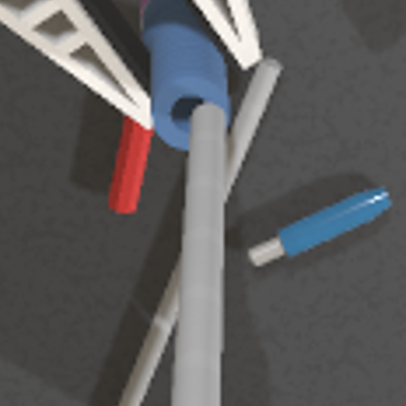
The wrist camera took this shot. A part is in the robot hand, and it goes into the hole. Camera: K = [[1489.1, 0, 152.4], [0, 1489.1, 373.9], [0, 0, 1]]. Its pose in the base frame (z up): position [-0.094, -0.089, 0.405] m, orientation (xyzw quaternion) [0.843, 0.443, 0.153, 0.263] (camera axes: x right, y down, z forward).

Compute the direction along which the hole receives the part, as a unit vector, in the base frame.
[0.04, 0.01, -1.00]

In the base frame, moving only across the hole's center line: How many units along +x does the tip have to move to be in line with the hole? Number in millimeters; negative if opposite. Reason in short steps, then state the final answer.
Move right ≈ -3.1 mm, along [0.50, 0.87, 0.02]
Move to the far side ≈ -1.1 mm, along [0.87, -0.50, 0.03]
x: -3.1 × 0.5 + -1.1 × 0.87 = -2.5 mm
=> -2.5

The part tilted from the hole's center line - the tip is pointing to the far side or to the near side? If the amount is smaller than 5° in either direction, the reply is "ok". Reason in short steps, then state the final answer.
If it were straight, the part would be seen about 24° from end-on
It's seen about 24° from end-on
Its tail end leans 24 - 24 = 0°
=> ok

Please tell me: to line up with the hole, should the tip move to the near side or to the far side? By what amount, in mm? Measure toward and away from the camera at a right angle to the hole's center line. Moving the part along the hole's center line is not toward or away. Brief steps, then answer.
Tip at x=208, y=119, hole at x=190, y=114
Gap along the axis ≈ 0.6 mm
Pushed straight in, it lands at x=208, y=118
Its miss has a component of 5.5 px to the far side
Scale that way ≈ 5.15 px/mm
Offset = 5.5 / 5.15 = 1.1 mm
=> Near side, 1.1 mm

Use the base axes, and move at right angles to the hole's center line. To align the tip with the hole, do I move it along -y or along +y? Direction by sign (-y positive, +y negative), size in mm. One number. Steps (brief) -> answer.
Move right ≈ -3.1 mm, along [0.50, 0.87, 0.02]
Move to the far side ≈ -1.1 mm, along [0.87, -0.50, 0.03]
y: -3.1 × 0.87 + -1.1 × -0.5 = -2.1 mm
=> 2.1

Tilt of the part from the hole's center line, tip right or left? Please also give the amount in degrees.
Right, 3°
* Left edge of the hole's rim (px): x=170, y=115
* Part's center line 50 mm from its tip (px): x=202, y=255
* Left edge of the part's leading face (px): x=190, y=120
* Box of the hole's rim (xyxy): [170, 95, 210, 132]
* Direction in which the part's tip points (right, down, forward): [0.05, -0.55, 0.83]
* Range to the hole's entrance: 27.2 cm
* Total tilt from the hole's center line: 3°
